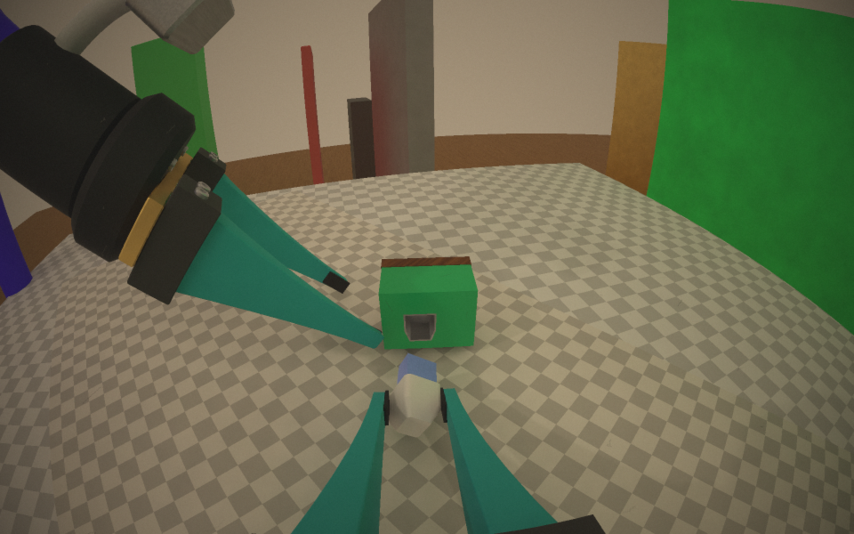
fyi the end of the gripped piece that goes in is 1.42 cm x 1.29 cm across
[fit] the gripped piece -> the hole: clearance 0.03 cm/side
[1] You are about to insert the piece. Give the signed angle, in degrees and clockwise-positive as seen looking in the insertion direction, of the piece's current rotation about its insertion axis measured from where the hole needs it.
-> +28°

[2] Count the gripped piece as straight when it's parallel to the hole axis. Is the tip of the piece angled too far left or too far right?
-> Too far right

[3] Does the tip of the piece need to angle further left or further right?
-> Further left

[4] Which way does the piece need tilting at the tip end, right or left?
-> Left

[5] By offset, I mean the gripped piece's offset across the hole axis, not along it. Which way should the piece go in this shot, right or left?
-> It should go right.

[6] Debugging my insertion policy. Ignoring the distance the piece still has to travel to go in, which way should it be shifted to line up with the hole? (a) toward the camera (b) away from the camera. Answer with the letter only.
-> a

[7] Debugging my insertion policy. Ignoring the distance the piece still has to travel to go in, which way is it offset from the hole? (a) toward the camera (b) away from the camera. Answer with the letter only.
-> b
